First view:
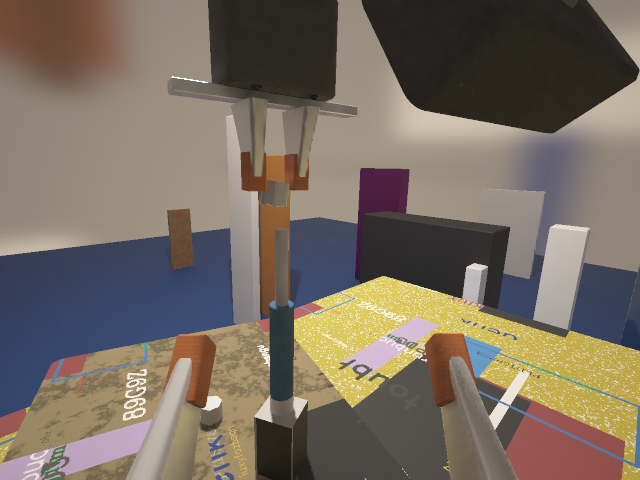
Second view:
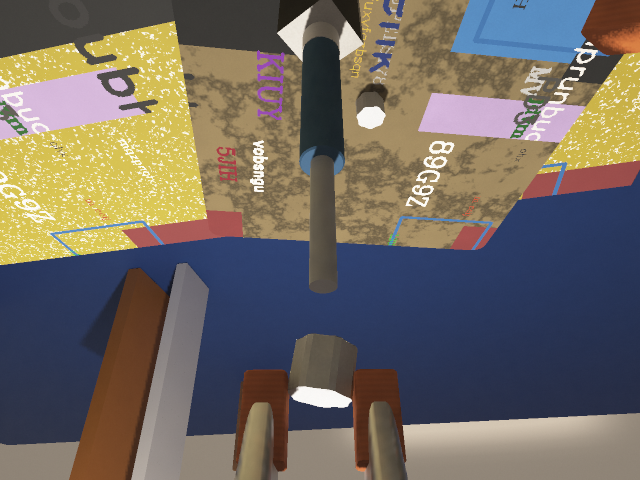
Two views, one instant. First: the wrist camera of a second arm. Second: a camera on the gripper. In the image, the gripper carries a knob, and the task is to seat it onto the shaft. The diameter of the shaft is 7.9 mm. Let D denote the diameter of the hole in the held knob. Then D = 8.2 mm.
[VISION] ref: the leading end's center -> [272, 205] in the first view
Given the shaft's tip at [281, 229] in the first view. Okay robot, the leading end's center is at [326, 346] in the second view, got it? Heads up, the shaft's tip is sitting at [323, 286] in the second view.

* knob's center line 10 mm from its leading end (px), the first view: [275, 188]
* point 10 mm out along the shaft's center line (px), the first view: [281, 212]
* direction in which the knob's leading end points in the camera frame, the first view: [-0.15, 0.98, 0.13]
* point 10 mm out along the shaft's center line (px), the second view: [323, 320]
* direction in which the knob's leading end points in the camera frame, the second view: [0.15, -0.81, 0.57]
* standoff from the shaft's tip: 13 mm
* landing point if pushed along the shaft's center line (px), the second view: [326, 302]
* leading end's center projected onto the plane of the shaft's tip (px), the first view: [273, 226]
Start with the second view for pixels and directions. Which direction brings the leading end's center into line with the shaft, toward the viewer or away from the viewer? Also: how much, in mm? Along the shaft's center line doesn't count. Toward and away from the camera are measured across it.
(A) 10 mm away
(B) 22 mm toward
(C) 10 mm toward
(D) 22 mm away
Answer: C
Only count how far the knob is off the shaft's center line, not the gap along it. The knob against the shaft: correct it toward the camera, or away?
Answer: toward the camera
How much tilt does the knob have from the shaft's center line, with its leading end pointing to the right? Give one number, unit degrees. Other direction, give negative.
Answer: 8.7
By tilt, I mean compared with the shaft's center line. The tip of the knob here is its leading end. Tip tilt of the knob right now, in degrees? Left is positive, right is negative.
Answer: -8.7°
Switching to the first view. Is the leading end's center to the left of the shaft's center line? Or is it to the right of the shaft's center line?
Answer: left
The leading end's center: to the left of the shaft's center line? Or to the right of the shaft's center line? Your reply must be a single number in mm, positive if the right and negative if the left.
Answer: -5
